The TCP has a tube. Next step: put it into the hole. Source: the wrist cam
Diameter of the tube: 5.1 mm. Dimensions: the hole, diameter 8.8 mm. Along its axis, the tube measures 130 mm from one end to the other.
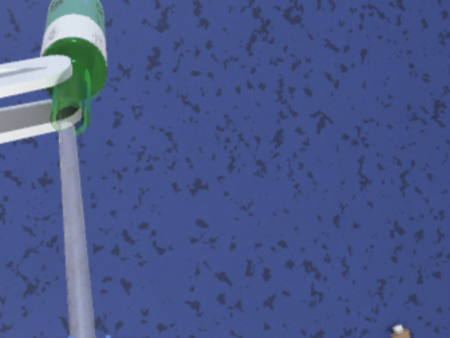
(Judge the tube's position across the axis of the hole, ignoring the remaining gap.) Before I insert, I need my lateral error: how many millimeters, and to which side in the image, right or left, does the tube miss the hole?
0.9 mm, left
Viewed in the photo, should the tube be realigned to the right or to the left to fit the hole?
Right
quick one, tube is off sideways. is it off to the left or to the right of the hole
to the left
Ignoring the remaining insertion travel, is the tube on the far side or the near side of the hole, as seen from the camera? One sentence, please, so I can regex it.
It is on the far side.
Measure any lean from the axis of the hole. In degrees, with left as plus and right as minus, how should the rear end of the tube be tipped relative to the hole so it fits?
+4°
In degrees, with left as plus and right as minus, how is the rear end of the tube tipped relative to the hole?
-4°
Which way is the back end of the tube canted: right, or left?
It's canted right.
